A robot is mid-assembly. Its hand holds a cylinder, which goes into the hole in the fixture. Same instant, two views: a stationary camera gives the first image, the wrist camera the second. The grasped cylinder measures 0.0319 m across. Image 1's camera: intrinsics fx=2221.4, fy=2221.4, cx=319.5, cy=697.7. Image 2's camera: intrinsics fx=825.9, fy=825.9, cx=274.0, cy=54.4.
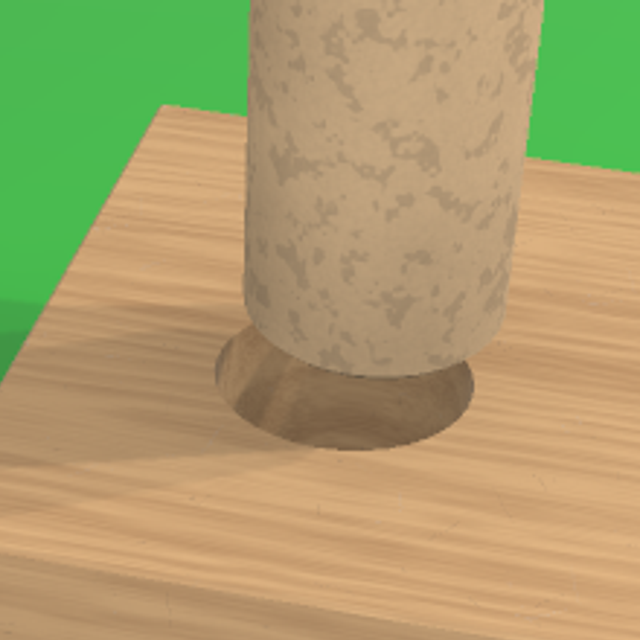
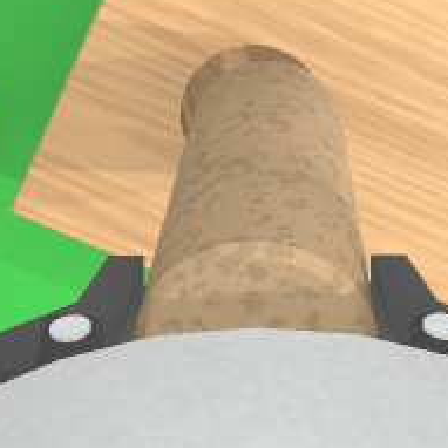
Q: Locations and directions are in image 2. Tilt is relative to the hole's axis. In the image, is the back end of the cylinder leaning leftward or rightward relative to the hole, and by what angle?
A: Leftward, 1.8°

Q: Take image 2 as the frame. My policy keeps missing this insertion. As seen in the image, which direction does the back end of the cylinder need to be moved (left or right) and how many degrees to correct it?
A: Right, 1.8 degrees

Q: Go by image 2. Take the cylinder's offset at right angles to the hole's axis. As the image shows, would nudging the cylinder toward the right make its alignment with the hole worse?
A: Yes

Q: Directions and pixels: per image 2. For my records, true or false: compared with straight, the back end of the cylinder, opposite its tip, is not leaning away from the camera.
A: False
